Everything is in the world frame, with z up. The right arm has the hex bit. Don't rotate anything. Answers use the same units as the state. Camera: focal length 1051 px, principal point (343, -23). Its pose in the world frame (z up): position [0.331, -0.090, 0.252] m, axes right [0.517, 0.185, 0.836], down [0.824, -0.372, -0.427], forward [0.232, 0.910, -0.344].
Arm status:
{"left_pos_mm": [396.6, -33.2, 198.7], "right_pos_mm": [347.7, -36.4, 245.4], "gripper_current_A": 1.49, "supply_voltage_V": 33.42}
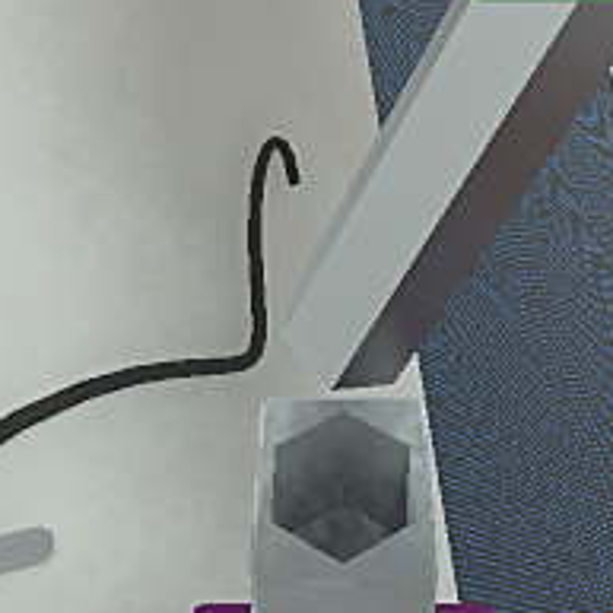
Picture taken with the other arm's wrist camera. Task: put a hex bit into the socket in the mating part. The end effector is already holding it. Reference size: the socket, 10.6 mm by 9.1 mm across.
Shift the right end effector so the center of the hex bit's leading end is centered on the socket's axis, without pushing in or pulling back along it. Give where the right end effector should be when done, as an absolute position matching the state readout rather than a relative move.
[350.0, -44.7, 246.0]
